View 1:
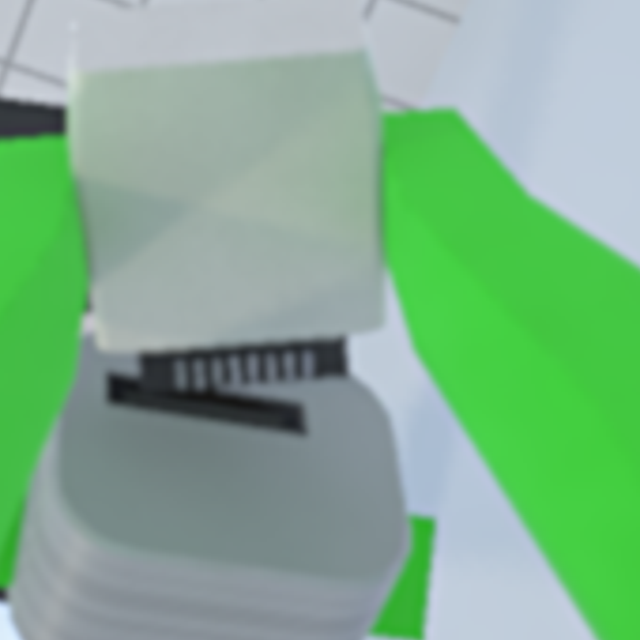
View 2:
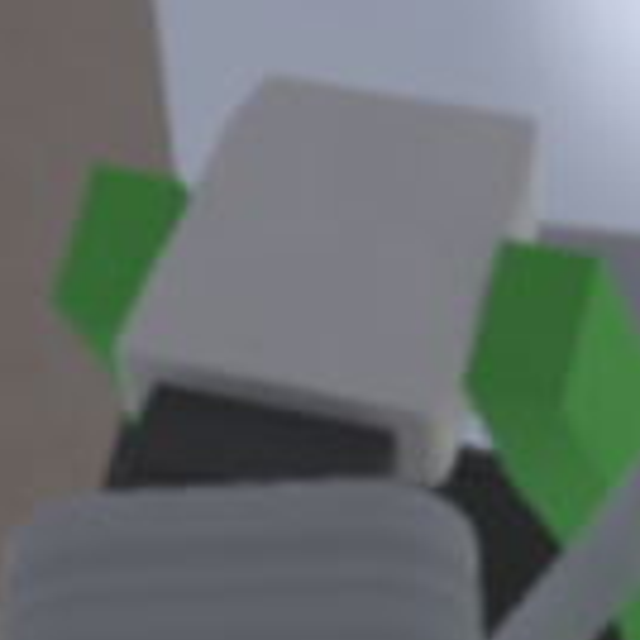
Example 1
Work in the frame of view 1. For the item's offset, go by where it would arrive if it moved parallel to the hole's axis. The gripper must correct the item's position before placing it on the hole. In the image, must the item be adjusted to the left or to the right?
To the left
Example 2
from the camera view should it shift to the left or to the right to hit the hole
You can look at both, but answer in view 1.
to the left
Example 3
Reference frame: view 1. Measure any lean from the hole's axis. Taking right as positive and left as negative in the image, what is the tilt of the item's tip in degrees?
18°
